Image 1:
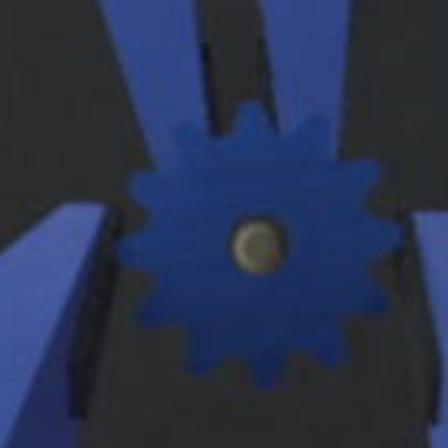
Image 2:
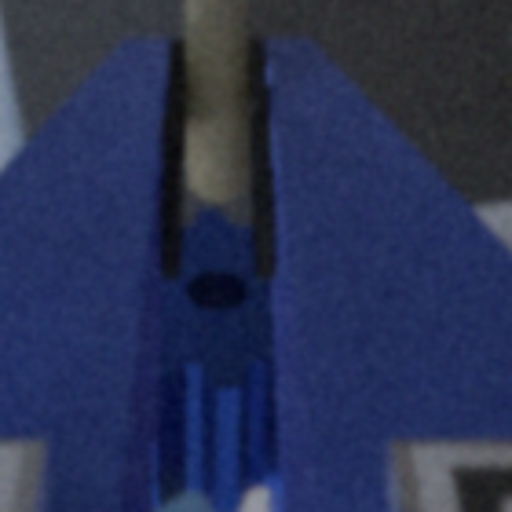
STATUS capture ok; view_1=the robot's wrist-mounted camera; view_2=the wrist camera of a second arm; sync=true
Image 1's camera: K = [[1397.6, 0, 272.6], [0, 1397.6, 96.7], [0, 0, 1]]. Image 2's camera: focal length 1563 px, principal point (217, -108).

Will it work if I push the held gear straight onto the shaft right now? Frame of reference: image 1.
Yes. It's lined up and straight, so guide it straight on.
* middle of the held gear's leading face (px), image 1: (258, 245)
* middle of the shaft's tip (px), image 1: (258, 247)
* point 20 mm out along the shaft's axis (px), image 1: (258, 244)
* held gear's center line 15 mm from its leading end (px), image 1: (258, 243)
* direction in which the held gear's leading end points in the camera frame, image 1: [-0.01, 0.12, 0.99]
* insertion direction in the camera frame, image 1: [-0.01, 0.12, 0.99]
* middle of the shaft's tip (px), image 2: (217, 190)
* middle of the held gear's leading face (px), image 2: (217, 290)
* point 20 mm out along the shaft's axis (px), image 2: (217, 354)
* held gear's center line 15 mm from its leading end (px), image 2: (217, 408)
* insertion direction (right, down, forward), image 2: [0.00, -0.93, -0.37]
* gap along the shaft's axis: 12.0 mm
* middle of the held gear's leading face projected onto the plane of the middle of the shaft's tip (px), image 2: (217, 190)
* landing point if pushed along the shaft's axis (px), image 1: (258, 247)
